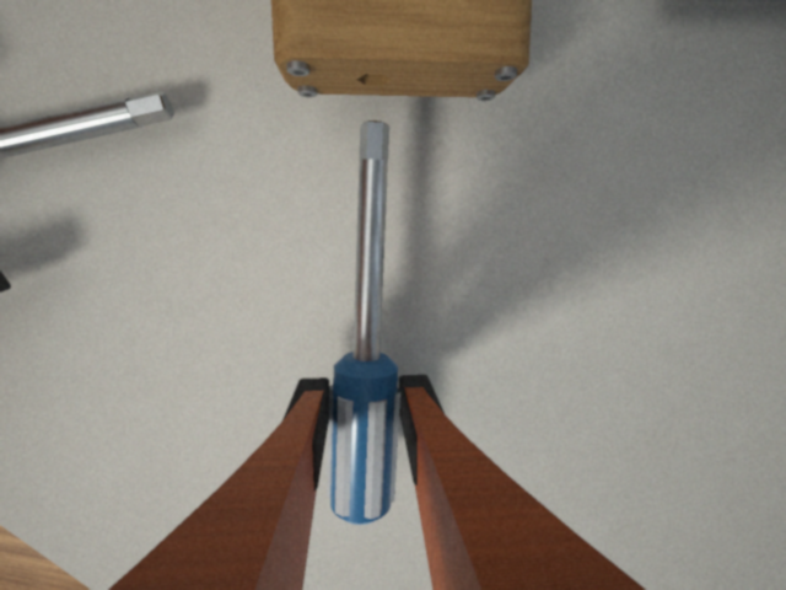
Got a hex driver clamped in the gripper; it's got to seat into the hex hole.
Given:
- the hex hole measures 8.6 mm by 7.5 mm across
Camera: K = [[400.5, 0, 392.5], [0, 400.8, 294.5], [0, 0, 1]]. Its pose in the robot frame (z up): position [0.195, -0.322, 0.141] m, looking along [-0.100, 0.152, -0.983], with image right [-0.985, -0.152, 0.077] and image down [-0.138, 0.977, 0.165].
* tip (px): x=375, y=123
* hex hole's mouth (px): x=374, y=80
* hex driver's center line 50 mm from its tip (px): x=368, y=303
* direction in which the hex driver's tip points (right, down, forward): [0.05, -0.99, -0.16]
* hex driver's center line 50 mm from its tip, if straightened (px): x=377, y=303
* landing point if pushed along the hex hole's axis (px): x=374, y=94
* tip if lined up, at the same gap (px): x=374, y=112
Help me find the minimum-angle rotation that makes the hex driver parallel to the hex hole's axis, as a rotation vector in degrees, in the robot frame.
[0, 0, 3]
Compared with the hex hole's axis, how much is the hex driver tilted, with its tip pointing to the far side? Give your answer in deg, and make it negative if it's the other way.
0
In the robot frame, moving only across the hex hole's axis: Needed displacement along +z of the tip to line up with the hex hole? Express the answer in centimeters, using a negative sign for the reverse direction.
1.1
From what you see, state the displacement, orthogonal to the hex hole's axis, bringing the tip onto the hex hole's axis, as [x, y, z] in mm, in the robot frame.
[0.5, 0.1, 11.1]
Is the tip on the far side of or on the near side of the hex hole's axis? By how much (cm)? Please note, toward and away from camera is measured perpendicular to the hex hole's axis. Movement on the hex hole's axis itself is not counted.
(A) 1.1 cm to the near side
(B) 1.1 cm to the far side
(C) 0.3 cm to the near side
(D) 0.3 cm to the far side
B
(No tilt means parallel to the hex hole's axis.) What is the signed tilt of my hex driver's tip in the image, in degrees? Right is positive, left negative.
3°
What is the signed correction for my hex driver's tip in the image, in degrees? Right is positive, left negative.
-3°
